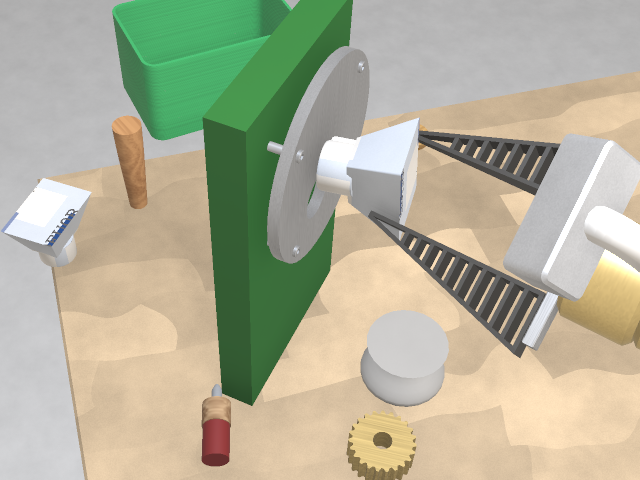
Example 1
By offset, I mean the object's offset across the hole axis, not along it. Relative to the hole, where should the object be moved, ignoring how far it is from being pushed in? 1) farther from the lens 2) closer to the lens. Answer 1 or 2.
1

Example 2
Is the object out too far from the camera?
No

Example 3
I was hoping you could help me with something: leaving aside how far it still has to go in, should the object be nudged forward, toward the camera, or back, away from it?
back

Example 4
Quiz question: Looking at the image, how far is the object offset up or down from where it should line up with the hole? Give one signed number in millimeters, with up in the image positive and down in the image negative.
+16.7 mm

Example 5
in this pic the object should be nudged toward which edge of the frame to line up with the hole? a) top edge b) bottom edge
b

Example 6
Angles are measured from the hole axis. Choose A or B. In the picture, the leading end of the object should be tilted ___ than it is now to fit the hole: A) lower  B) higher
B

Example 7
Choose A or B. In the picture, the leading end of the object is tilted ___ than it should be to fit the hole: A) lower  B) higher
A

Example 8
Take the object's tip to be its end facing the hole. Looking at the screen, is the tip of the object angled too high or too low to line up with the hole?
Too low

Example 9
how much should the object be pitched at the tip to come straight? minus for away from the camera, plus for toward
-1.9°
